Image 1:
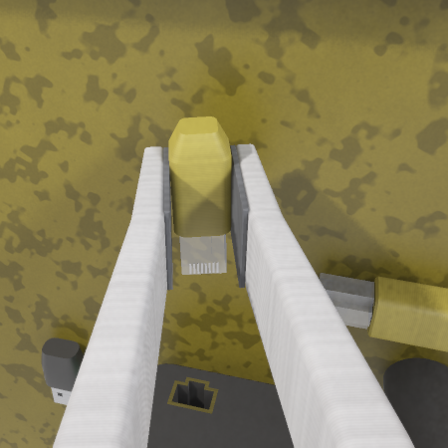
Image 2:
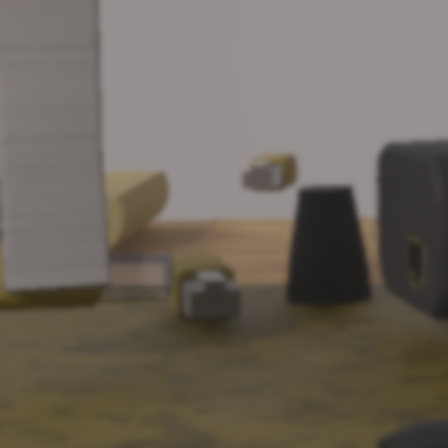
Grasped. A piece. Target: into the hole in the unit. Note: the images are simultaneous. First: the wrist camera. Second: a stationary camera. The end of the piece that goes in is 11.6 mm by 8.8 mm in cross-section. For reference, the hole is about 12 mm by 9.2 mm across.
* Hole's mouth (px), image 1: (192, 396)
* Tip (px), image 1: (203, 265)
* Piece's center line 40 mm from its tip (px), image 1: (198, 135)
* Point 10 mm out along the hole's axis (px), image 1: (192, 375)
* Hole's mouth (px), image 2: (415, 258)
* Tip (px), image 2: (168, 273)
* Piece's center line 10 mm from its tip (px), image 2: (121, 274)
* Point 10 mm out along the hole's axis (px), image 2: (371, 261)
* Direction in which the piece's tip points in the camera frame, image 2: [0.96, 0.01, 0.29]
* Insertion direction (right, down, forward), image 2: [0.96, -0.04, 0.27]
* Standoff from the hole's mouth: 53.9 mm
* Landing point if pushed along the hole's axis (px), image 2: (411, 256)
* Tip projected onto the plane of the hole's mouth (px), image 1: (203, 398)
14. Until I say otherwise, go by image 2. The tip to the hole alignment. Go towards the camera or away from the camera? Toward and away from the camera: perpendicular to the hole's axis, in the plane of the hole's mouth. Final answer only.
Towards
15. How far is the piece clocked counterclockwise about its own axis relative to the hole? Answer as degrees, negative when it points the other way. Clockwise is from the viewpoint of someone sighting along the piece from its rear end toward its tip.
+17
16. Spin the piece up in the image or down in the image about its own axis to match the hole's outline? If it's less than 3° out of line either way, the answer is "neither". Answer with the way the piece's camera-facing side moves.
Down
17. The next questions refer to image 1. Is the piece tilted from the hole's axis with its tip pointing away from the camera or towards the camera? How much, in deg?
Away, 2°
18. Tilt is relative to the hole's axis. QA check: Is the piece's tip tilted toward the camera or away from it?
The tip is tilted 2° away from the camera.
